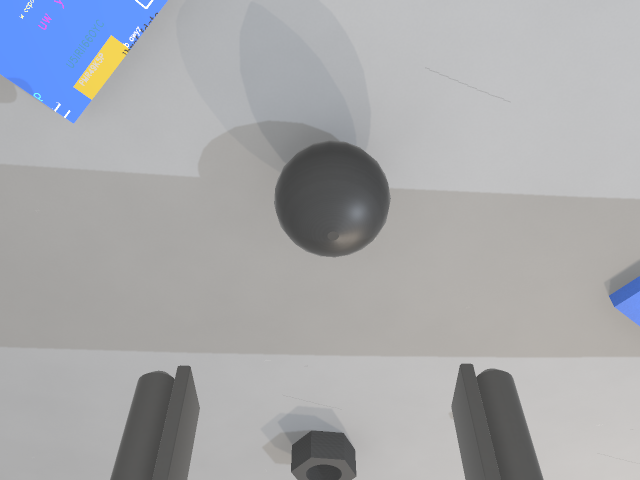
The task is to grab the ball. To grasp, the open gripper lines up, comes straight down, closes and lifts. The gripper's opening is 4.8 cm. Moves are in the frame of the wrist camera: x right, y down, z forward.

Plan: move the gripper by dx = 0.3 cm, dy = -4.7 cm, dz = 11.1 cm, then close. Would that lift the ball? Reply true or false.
true
